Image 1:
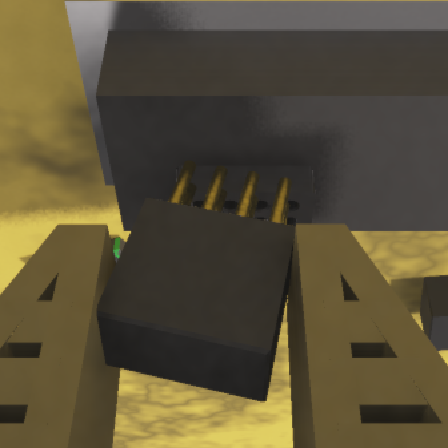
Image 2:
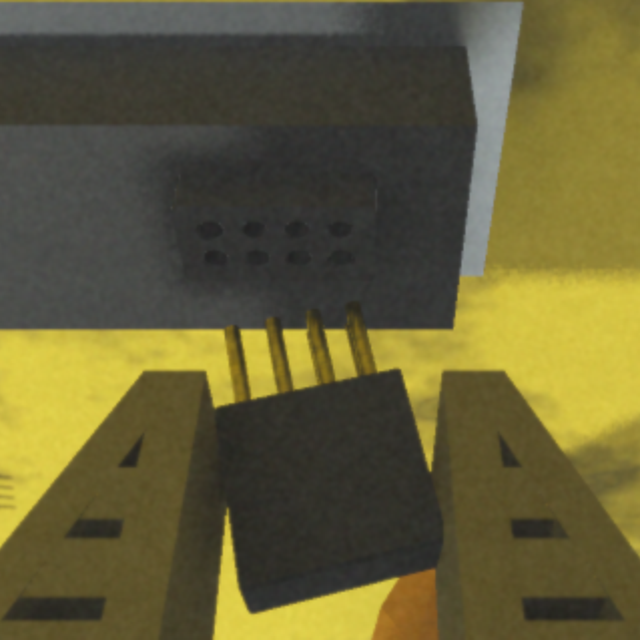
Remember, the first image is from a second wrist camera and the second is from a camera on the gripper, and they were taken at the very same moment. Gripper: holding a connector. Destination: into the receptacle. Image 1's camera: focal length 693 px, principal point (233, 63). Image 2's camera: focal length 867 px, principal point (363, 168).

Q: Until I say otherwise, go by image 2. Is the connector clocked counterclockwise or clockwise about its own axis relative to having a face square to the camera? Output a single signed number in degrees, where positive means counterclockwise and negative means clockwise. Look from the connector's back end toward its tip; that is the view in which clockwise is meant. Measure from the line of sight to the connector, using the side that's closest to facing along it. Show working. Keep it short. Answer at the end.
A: Across its tip, its midline runs from (227, 339) to (357, 313)
Square to the camera, that would run from (228, 341) to (357, 312)
So it's rolled about 3° clockwise
Final answer: -3
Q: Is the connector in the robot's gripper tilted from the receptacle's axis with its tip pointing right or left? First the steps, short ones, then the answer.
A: Tip at (293, 326)
20 mm back along its center line: (342, 564)
If it were straight, that would be at (276, 558)
The difference has a component of 67.6 px right
At about 13.79 px/mm, that's 67.6 / 13.79 = 4.9 mm
Its back end leans asin(4.9 / 20) = 14° that way, so its tip points left
Final answer: left
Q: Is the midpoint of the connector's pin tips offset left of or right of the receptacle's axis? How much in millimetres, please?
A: right, 2.0 mm
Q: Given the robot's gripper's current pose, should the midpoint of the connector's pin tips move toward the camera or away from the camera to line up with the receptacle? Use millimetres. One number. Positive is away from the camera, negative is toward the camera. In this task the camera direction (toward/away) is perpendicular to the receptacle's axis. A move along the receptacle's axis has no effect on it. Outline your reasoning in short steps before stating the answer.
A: Image 2: tip at (293, 326), receptacle at (276, 245)
Image 1: tip at (237, 184), receptacle at (244, 214)
Let g be the gap along the axis, d the offset away from image 2's camera, and s the offset to the right in image 2
s ≈ 2.0 mm
In image 2 it looks 6.9 mm out along the axis: 0.75 g + 0.66 d - 0.01 s = 6.9
In image 1 it looks -3.2 mm out along the axis: 0.84 g - 0.54 d - 0.07 s = -3.2
Solving: g = 1.8 mm, d = 8.5 mm
Final answer: -8.5
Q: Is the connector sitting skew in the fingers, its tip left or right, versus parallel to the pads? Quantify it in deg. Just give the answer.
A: left, 13 degrees
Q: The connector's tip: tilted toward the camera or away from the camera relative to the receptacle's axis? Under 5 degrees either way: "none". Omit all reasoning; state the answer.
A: toward
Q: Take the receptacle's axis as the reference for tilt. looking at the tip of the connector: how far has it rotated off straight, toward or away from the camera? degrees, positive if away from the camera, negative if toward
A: -7°
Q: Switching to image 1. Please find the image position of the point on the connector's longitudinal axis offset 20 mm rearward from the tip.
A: (184, 348)
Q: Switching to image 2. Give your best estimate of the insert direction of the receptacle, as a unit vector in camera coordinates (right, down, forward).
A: [0.00, -0.69, 0.72]
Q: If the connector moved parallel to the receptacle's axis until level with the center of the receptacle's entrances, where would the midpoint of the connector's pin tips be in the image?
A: (294, 309)
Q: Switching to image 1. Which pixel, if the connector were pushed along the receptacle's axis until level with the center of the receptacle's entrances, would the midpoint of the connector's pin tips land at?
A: (236, 171)
